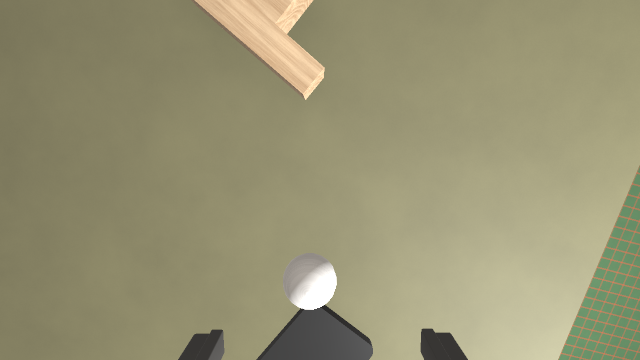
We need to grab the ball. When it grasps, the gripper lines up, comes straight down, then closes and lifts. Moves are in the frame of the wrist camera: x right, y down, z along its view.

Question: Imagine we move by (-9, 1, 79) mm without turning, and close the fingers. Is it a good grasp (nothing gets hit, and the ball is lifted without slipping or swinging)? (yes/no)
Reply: yes
